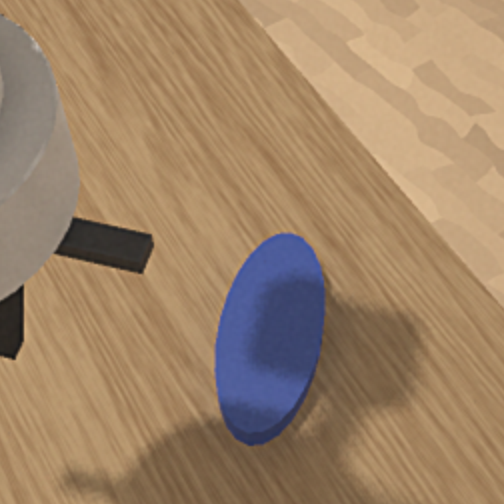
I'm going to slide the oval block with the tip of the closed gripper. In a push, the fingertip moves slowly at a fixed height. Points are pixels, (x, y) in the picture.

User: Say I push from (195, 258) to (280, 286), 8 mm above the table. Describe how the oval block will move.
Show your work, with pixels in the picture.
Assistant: In the picture, it goes mostly right.
The center of mass is at (270, 333).
The push's line passes above the center of mass.
Pushing right, above the center of mass, turns it clockwise.
Answer: It slides, and turns clockwise by about 25° (seen from above).
